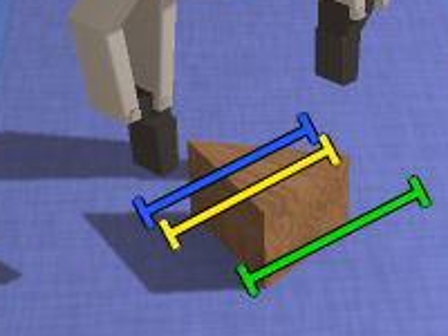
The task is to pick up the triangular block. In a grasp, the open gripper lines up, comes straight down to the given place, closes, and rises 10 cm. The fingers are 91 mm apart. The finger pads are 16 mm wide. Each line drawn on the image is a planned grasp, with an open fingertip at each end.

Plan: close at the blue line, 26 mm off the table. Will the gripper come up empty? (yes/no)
no
